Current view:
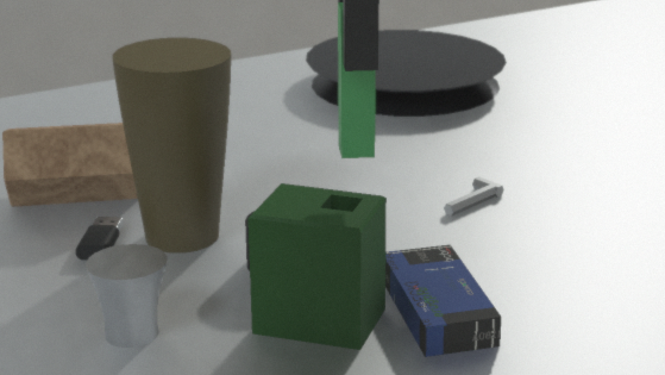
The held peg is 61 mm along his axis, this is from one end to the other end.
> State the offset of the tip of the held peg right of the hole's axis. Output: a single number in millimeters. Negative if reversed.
6.1
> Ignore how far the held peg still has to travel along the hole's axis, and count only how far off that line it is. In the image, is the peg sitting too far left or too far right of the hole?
Right
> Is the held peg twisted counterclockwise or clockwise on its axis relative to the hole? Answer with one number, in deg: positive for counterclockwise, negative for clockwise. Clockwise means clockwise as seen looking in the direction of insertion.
23.5
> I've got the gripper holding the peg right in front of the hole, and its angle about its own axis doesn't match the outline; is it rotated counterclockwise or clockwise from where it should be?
It's rotated 23.5° counterclockwise from where it should be.
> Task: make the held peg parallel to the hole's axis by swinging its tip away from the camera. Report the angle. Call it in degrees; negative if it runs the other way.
2.0
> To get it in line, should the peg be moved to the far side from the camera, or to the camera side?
To the camera side, 15.7 mm.
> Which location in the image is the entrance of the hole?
(341, 203)
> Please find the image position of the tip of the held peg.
(356, 152)
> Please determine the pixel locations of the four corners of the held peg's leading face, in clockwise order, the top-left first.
(338, 147), (371, 146), (374, 157), (341, 158)
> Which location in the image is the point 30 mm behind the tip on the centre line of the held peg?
(356, 81)
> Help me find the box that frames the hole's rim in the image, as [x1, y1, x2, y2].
[319, 194, 363, 211]
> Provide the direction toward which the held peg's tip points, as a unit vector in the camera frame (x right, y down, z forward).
[-0.03, 0.94, 0.34]
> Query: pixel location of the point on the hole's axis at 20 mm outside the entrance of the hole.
(341, 156)
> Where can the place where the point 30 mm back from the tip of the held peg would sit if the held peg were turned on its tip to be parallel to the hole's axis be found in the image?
(356, 82)
